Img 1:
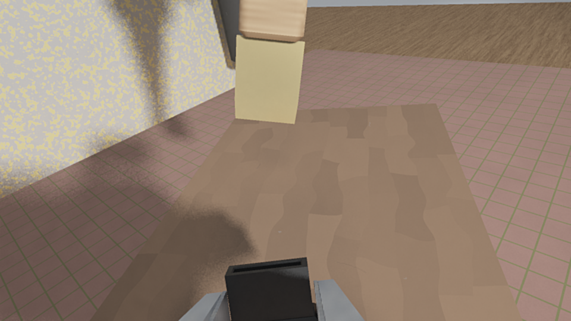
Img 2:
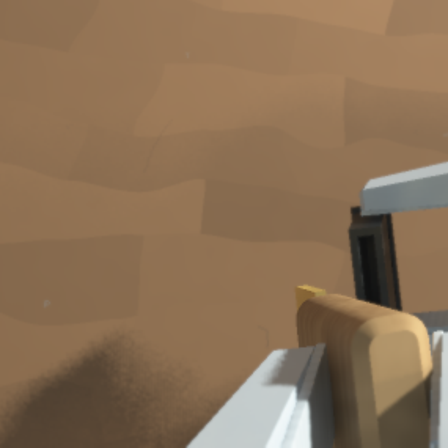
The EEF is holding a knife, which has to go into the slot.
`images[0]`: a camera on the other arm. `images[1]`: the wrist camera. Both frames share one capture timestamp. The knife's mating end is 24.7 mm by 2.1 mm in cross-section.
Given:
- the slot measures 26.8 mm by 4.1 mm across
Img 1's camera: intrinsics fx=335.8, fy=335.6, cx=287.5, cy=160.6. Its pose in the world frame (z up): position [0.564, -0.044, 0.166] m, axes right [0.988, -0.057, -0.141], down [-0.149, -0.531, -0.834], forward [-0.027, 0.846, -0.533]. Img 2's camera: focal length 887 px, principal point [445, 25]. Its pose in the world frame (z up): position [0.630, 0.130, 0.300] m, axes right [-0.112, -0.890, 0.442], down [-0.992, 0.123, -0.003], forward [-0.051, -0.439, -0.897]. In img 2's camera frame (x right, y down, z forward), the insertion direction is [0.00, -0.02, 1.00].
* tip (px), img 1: [265, 120]
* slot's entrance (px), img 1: [266, 266]
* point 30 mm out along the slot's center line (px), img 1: [256, 191]
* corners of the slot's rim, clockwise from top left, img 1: [234, 267], [300, 260], [300, 264], [232, 272]
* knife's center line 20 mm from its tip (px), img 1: [268, 70]
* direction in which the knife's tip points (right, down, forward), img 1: [-0.10, 0.90, 0.42]
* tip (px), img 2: [302, 341]
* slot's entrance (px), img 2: [370, 283]
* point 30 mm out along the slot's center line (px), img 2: [360, 320]
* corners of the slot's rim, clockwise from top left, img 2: [358, 237], [372, 236], [383, 328], [368, 330]
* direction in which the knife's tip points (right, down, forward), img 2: [-0.30, 0.23, 0.93]
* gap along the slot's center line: 56.7 mm
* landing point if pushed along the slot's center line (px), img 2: [334, 266]
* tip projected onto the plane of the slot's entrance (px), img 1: [282, 255]
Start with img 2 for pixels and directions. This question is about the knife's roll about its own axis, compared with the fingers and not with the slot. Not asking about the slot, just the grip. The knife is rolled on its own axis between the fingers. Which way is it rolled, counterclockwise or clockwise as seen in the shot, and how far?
Counterclockwise, 2.2°
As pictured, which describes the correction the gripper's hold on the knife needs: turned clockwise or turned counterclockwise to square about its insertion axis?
It needs to be turned clockwise.
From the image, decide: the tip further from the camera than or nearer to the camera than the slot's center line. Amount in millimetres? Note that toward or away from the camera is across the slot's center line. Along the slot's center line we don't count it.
1.3 mm nearer
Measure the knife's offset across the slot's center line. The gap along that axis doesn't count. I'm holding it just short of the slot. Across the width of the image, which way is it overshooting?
To the left.
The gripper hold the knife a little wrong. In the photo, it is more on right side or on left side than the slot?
Left side
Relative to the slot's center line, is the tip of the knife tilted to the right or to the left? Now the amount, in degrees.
11.6 degrees left
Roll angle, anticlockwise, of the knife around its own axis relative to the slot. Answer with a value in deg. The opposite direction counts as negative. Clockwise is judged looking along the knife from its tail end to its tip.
-0.2
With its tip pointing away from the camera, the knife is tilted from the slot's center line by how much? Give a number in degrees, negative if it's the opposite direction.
+19.9
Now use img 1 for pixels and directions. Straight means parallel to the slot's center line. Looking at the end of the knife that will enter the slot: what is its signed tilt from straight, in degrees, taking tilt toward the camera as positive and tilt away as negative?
-20.6°
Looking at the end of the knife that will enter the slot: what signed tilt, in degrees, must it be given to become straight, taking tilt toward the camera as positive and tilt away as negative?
20.6°
